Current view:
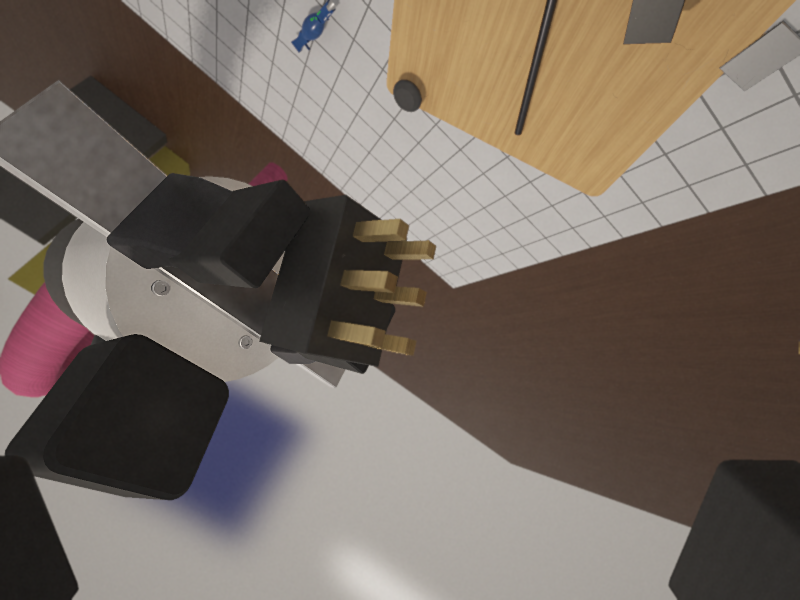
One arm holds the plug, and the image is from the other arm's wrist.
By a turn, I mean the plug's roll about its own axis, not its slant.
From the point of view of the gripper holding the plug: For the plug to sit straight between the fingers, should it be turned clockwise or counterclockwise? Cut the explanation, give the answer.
counterclockwise
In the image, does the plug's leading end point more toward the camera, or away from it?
toward
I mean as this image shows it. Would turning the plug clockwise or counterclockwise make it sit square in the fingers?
clockwise
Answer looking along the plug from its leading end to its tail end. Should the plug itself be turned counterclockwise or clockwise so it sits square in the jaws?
clockwise
